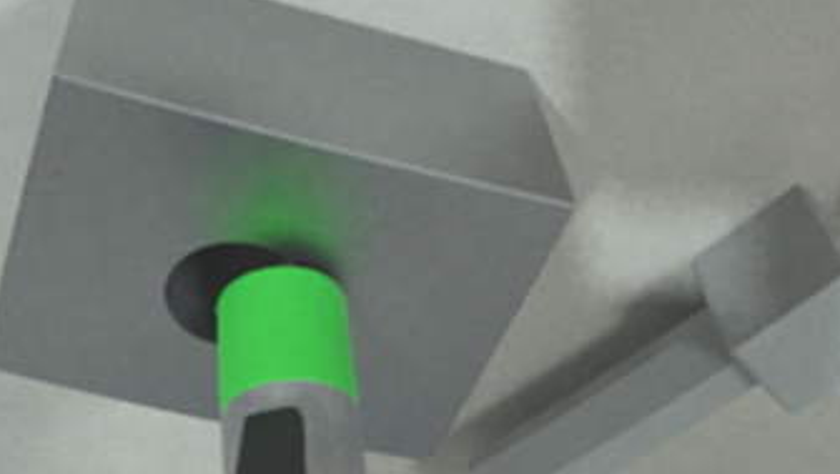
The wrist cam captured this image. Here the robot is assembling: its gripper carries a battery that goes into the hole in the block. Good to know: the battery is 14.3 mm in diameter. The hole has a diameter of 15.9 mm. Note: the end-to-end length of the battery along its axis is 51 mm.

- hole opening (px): [235, 296]
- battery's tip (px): [281, 305]
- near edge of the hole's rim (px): [233, 241]
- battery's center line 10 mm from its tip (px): [286, 377]
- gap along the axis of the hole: 1.3 mm
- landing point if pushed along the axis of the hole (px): [281, 297]

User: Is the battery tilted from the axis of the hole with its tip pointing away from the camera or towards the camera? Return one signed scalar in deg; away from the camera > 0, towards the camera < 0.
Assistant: -9.8

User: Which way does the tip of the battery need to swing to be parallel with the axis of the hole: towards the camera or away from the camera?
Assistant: away

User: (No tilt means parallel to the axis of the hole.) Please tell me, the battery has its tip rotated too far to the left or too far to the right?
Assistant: Too far to the left.

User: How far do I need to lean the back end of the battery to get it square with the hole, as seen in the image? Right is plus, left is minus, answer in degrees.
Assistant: -2.3°
